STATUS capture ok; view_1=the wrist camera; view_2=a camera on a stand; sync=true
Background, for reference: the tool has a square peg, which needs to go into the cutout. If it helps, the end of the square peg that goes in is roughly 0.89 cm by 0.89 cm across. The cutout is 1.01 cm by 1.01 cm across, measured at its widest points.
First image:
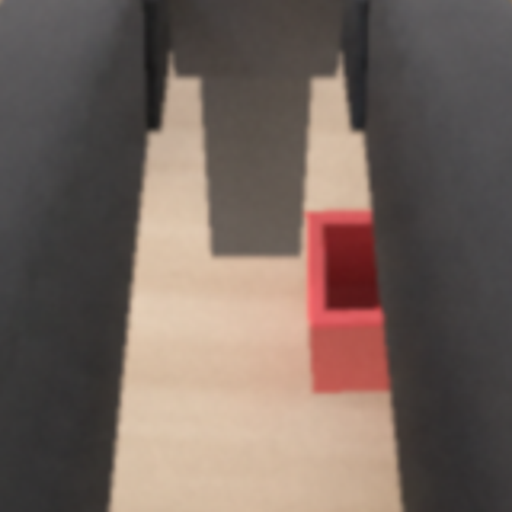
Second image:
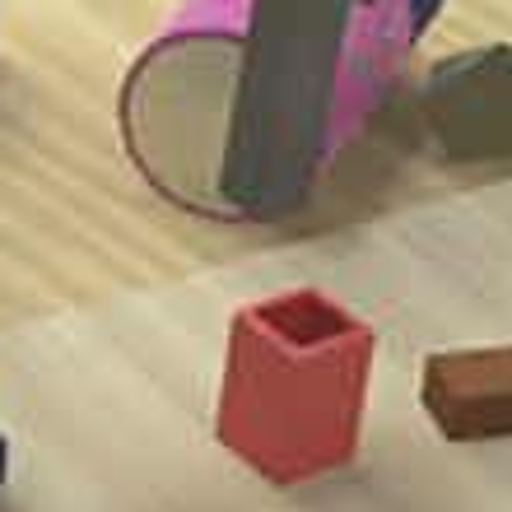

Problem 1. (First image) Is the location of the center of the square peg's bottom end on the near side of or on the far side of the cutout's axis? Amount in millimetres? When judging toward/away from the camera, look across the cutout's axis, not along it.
0.5 mm to the far side
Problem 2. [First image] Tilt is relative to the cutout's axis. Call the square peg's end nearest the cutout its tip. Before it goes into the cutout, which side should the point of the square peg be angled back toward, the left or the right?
It should be angled back toward the right.
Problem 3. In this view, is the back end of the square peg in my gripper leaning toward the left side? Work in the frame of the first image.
No
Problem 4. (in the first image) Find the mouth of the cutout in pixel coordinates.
[371, 265]
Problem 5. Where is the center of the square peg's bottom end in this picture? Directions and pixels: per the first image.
[255, 217]
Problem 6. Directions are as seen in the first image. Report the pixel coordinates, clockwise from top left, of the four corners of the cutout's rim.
[323, 224], [416, 221], [420, 307], [325, 310]
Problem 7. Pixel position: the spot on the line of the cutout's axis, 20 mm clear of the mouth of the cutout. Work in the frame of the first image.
[373, 182]
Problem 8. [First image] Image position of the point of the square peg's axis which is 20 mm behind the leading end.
[255, 122]
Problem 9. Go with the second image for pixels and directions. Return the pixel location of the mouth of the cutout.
[304, 319]
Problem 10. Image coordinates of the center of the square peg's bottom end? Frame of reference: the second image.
[263, 200]
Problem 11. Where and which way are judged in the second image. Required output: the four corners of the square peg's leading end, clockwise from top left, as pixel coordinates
[217, 192], [268, 175], [309, 208], [258, 226]
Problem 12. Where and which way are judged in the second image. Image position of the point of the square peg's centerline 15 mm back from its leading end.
[280, 108]
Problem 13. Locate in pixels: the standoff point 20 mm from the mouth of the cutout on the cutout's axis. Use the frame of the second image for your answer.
[325, 195]
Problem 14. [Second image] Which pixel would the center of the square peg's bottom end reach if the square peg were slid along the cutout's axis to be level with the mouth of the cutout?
[251, 277]
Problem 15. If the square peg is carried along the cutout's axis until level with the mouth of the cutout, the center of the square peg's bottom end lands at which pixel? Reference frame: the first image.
[262, 266]
